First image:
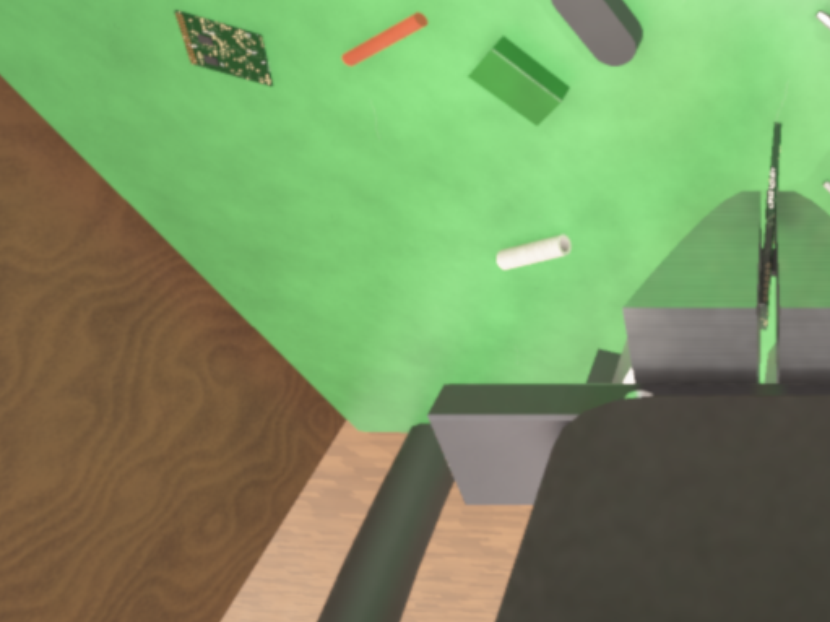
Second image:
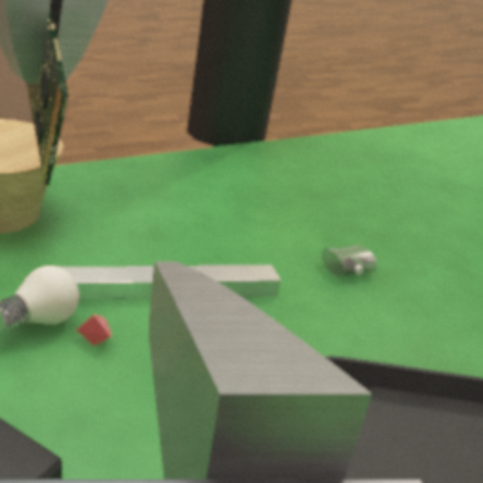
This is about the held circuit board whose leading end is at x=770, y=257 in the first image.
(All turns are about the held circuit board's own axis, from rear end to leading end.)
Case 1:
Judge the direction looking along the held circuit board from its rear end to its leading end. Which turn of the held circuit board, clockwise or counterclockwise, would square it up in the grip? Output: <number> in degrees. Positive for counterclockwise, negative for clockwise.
5
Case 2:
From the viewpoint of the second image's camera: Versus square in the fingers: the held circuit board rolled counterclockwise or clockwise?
Counterclockwise
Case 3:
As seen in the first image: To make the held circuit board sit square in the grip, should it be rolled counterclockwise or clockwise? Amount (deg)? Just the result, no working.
Counterclockwise, 5 deg
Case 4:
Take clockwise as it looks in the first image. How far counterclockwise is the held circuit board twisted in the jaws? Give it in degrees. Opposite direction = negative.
-5
